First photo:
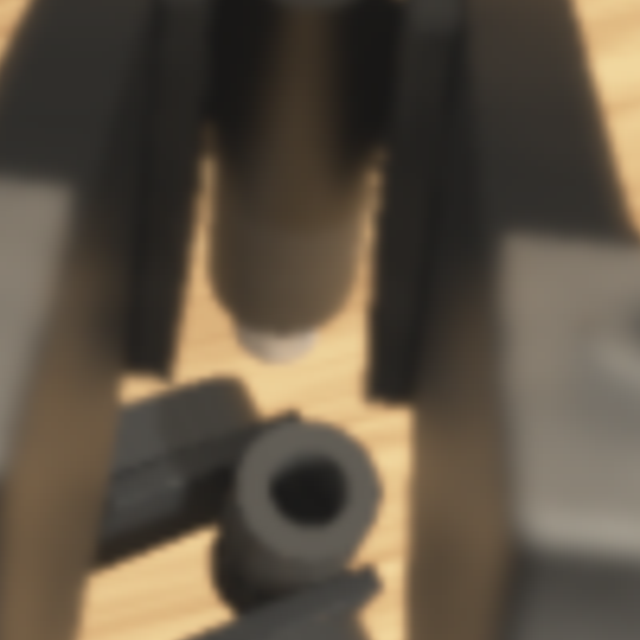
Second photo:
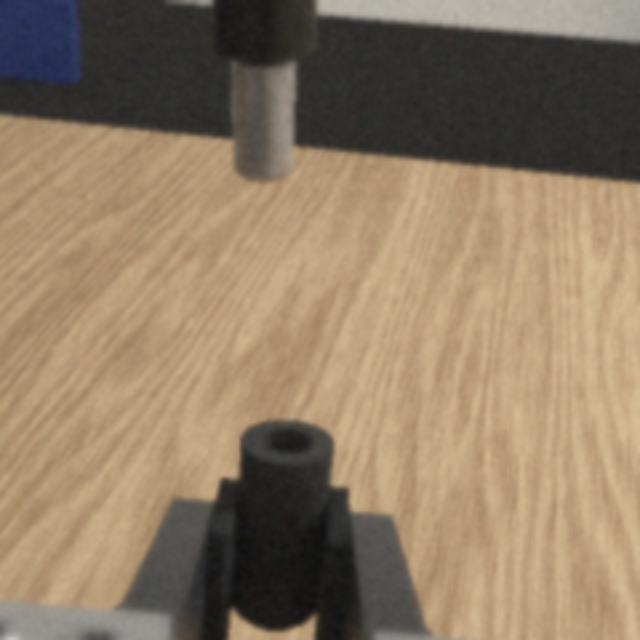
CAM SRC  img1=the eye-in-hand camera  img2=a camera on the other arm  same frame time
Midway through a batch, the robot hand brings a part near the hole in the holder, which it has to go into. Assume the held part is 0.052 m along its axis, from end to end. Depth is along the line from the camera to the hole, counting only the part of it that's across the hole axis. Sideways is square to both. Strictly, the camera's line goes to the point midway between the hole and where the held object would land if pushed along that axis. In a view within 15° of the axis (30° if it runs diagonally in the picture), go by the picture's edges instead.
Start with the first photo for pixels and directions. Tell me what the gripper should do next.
Tilt the part's top 4° right, pivoting on its lower end. Shift the part 6.2 mm right. Then push it straight in.
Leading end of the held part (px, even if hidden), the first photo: [275, 327]
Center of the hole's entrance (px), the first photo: [309, 489]
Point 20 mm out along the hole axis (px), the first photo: [348, 408]
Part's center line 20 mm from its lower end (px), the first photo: [287, 209]
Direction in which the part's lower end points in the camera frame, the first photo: [0.04, 0.37, 0.93]
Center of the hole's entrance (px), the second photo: [287, 441]
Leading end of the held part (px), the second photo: [262, 175]
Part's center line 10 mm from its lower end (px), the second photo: [263, 60]
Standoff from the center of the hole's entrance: 29.8 mm
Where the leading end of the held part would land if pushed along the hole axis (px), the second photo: [245, 457]
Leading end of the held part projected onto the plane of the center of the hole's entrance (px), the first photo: [227, 458]

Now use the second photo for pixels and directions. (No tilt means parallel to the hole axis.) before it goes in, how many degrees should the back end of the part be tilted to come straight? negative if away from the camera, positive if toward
-4°
